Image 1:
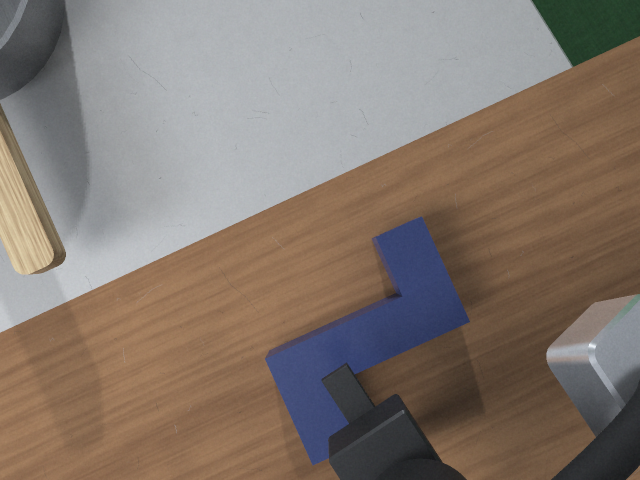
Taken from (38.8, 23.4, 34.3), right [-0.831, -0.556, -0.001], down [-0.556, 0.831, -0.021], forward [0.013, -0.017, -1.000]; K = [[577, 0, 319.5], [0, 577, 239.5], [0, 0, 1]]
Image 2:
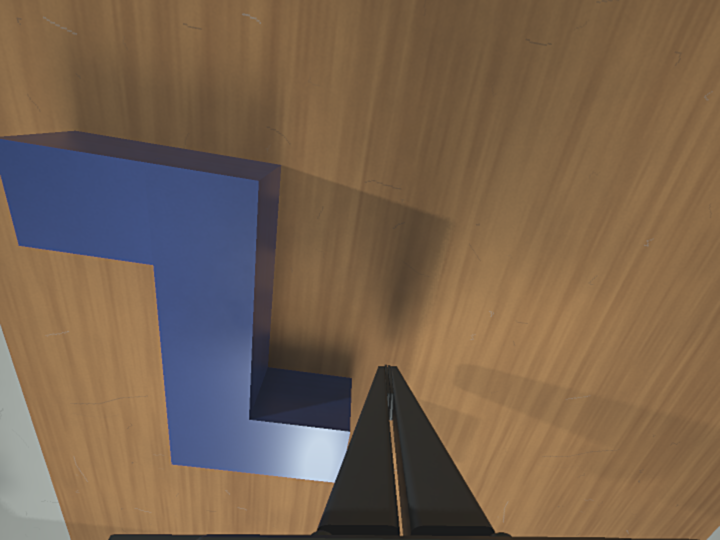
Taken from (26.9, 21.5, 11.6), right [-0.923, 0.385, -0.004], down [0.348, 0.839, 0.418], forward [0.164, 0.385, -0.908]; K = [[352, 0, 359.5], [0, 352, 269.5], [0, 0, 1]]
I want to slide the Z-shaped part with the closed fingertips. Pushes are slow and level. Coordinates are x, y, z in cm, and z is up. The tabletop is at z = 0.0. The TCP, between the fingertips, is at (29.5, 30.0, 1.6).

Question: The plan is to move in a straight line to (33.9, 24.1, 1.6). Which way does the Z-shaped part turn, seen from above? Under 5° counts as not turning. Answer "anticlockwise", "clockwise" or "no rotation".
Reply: anticlockwise

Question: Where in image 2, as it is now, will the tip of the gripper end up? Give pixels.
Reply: (191, 284)

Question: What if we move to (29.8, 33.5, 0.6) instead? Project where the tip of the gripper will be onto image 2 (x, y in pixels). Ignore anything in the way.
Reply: (407, 422)

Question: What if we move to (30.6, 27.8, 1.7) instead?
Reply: (332, 342)

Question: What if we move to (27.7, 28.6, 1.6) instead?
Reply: (420, 330)

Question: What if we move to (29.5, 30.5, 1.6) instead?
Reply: (390, 385)
